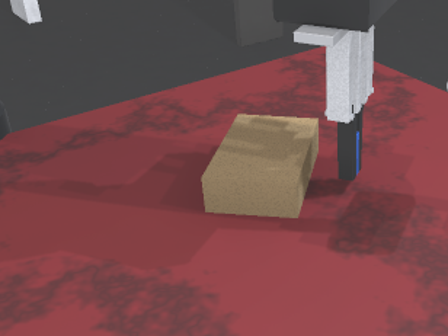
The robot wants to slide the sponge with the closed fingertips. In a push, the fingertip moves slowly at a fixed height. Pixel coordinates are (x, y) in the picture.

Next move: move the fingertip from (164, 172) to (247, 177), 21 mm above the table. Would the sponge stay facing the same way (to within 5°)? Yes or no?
No
